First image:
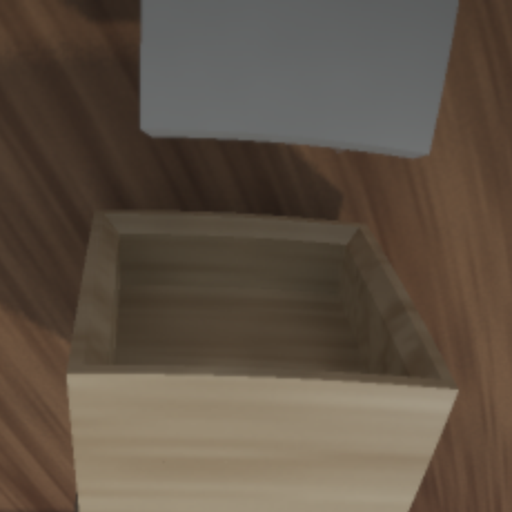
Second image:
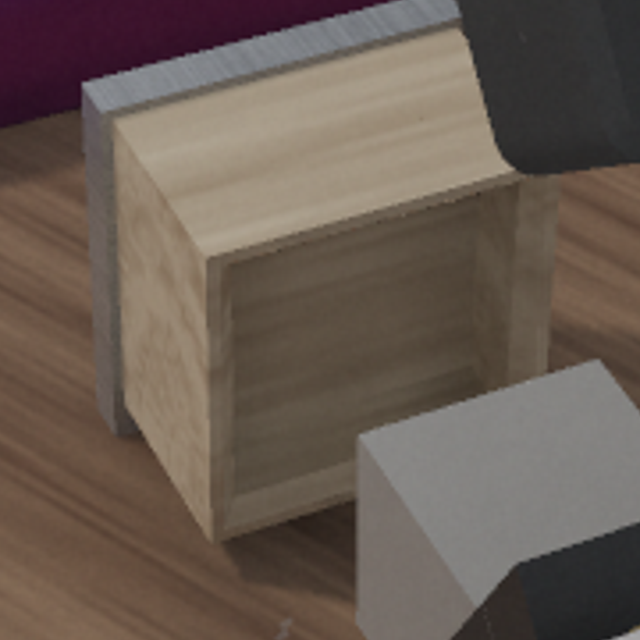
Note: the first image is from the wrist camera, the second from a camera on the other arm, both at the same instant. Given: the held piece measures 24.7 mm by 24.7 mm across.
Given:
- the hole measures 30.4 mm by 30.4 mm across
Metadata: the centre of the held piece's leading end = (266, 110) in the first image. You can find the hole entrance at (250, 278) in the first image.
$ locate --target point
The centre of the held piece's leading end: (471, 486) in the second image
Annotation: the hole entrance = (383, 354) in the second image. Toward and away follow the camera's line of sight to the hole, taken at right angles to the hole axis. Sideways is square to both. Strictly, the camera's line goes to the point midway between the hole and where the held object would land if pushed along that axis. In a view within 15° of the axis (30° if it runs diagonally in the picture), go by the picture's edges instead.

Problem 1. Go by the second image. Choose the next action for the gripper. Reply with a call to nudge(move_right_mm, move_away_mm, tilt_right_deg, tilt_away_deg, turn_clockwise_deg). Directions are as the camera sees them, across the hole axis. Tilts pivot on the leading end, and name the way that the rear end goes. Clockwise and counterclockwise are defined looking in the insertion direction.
nudge(0.4, -0.8, 0, 0, 1)
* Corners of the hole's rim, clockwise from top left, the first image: (119, 220), (348, 231), (417, 365), (106, 352)
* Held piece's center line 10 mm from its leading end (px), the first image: (275, 15)
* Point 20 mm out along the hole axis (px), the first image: (268, 107)
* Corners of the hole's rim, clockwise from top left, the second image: (239, 276), (528, 193), (513, 424), (242, 509)
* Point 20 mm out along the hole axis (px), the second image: (474, 483)
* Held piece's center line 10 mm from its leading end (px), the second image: (519, 554)
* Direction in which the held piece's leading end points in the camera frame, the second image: [-0.44, -0.63, 0.64]
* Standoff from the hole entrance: 19.5 mm
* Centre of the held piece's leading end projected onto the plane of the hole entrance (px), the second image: (382, 361)
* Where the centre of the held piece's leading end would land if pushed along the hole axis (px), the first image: (249, 274)
